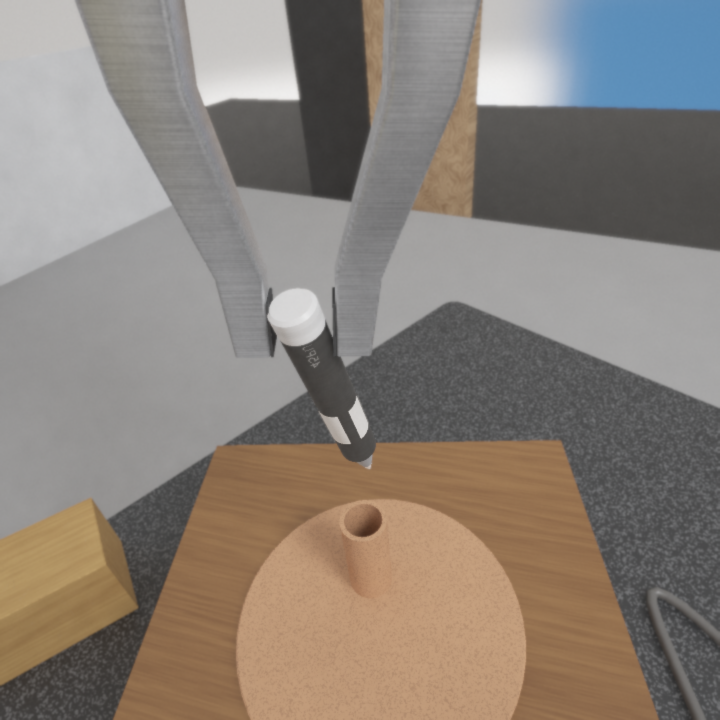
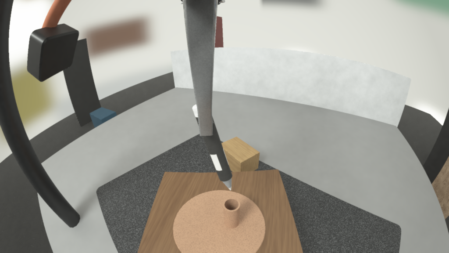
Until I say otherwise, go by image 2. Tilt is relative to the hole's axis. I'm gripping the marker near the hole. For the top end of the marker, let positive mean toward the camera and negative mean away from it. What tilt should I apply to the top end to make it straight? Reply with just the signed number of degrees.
8
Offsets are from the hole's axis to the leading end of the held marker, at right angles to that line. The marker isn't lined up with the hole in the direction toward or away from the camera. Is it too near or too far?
Too near
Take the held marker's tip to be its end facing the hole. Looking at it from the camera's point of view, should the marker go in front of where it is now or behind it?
behind
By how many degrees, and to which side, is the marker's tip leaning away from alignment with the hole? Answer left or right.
14 degrees, right
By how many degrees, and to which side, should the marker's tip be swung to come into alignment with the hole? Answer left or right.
14 degrees, left
